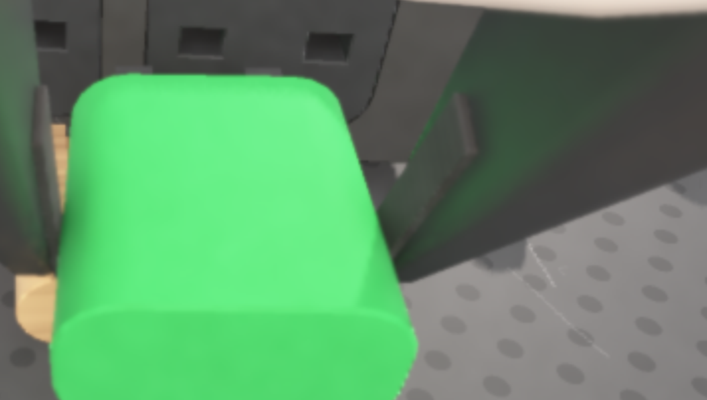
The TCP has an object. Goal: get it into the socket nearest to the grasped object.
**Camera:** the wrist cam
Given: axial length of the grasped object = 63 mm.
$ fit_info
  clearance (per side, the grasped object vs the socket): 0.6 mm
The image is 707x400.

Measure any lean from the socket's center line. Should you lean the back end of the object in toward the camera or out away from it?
toward
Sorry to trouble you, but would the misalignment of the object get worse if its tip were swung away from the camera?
No
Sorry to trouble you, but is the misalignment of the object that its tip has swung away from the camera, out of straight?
No
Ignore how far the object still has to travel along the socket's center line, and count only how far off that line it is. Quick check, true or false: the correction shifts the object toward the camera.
True
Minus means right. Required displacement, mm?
-12.2 mm
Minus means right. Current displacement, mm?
12.2 mm
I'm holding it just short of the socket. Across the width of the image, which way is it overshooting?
To the left.
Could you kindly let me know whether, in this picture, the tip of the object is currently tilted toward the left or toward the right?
The tip is tilted toward the left.
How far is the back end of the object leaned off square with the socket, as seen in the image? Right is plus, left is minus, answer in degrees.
2°
